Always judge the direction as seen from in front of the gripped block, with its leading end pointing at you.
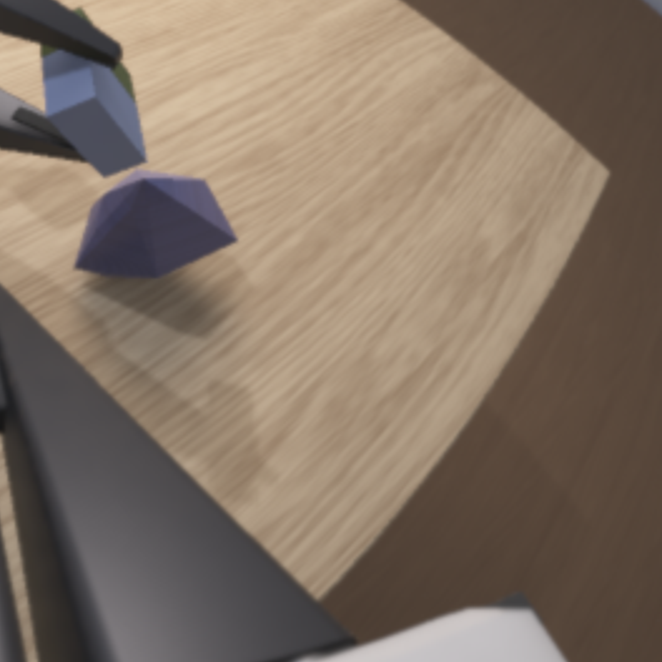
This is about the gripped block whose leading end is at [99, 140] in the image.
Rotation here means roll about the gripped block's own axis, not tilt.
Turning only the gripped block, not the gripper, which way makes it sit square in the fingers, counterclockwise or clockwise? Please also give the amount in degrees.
Clockwise, 30.4 deg

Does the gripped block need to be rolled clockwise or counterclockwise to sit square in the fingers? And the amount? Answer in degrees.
Clockwise, 30.4 deg
